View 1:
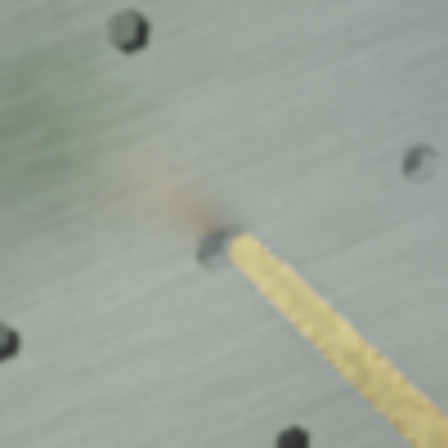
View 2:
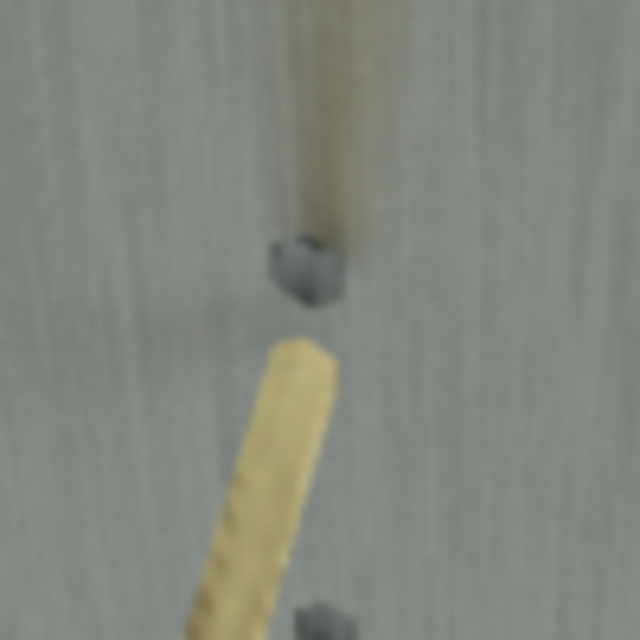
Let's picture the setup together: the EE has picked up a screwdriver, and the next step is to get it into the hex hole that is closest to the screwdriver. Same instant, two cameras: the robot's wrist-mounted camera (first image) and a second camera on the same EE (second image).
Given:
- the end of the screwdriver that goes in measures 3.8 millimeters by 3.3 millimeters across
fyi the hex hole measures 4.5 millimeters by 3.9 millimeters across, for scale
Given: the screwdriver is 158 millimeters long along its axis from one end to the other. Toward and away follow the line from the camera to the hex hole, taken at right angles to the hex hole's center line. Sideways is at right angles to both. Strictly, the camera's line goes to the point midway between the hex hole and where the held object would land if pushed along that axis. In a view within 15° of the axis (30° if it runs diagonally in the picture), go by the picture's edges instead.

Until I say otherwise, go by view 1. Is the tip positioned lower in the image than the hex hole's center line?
No
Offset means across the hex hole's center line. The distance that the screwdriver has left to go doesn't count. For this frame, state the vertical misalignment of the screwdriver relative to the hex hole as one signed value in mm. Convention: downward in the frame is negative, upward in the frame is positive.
+1 mm
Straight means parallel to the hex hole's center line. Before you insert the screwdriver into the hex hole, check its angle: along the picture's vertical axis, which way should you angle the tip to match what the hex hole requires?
Down
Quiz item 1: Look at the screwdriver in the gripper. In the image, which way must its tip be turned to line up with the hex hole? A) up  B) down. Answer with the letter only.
B
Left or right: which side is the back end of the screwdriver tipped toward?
Right
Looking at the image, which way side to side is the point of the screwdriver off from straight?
Left
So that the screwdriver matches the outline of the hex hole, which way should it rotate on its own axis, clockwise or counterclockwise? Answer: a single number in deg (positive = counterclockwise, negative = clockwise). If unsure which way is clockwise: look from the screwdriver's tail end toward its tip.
0
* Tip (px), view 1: [245, 250]
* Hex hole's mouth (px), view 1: [216, 251]
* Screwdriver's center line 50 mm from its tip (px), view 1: [433, 435]
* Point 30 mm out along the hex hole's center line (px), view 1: [306, 328]
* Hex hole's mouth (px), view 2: [307, 273]
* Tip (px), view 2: [306, 364]
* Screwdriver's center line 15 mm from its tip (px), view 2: [245, 564]
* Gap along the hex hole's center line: 4 mm
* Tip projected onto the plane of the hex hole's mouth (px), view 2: [315, 308]
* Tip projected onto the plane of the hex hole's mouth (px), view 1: [233, 240]
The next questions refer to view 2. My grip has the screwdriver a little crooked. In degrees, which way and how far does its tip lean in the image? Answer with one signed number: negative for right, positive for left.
-5°
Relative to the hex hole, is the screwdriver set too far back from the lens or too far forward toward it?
Too far back from the lens, 2 mm.
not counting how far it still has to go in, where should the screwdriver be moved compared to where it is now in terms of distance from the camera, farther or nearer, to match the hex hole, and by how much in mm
nearer, 2 mm
